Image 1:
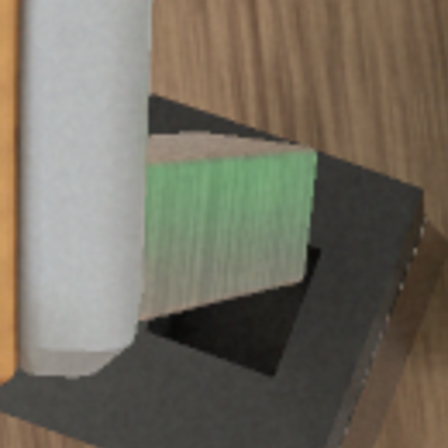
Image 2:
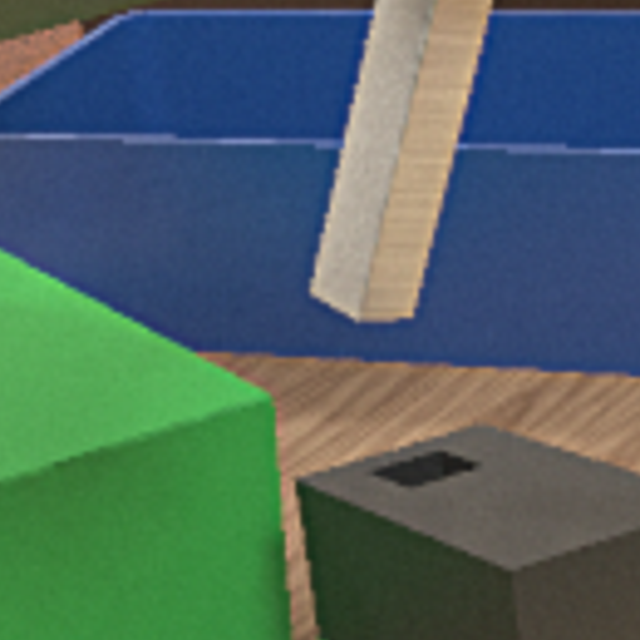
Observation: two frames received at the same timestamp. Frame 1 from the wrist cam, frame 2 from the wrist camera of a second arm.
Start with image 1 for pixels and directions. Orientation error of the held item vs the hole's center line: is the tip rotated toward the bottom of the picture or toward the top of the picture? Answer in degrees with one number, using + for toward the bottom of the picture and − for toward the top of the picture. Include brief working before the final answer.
Tip at (246, 206)
10 mm back along its center line: (184, 215)
If it were straight, that would be at (232, 189)
The difference has a component of 24.6 px toward the bottom of the picture
At about 14.54 px/mm, that's 24.6 / 14.54 = 1.7 mm
Its tail end leans asin(1.7 / 10) = 10° that way, so its tip points toward the top of the picture
Answer: -10

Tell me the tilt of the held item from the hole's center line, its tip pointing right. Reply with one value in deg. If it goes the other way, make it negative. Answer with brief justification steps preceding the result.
Tip at (246, 206)
10 mm back along its center line: (184, 215)
If it were straight, that would be at (232, 189)
The difference has a component of 48.4 px left
At about 14.84 px/mm, that's 48.4 / 14.84 = 3.3 mm
Its tail end leans asin(3.3 / 10) = 19° that way, so its tip points right
Answer: 19

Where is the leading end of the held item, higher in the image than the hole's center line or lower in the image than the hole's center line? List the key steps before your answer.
Tip at (246, 206), hole at (233, 290)
Gap along the axis ≈ 23.2 mm
Pushed straight in, it lands at (273, 239)
Its miss has a component of 50.8 px toward the top of the picture
Scale that way ≈ 11.67 px/mm
Offset = 50.8 / 11.67 = 4.4 mm
Answer: Higher

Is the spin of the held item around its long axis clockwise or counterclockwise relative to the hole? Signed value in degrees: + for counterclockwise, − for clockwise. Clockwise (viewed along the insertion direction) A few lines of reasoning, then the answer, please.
Across its tip, its midline runs from (239, 274) to (253, 139)
Matched to the hole, that would run from (227, 270) to (265, 142)
So it's rolled about 11° counterclockwise
Answer: 11
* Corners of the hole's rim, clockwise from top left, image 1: (192, 203), (322, 250), (273, 378), (145, 331)
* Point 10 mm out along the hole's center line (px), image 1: (220, 280)
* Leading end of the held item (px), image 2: (361, 304)
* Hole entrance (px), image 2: (425, 469)
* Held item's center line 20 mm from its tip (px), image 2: (398, 151)
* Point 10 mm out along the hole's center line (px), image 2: (415, 395)
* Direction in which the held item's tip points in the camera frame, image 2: [-0.22, 0.87, 0.43]
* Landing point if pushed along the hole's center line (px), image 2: (385, 476)
